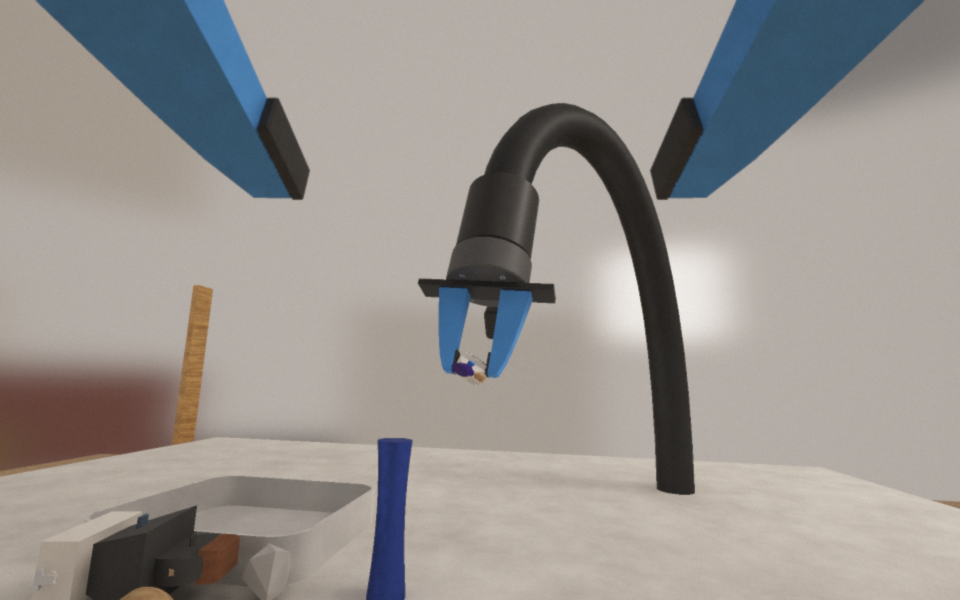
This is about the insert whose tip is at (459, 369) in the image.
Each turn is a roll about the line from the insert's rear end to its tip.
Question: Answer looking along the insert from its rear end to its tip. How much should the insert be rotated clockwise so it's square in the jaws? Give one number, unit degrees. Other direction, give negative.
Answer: 27

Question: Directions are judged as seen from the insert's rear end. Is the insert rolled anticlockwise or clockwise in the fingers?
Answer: anticlockwise
